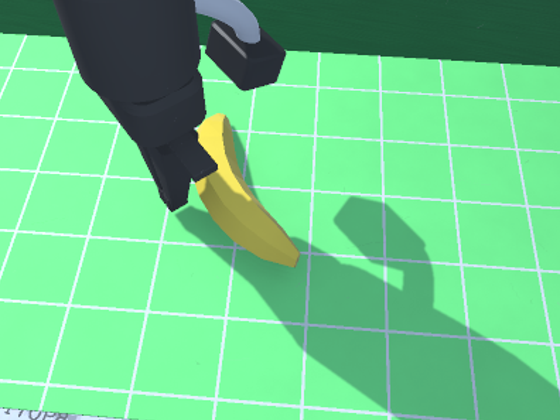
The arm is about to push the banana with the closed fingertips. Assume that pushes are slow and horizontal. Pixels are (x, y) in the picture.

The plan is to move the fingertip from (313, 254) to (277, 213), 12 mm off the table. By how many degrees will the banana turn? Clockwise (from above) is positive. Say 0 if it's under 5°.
0
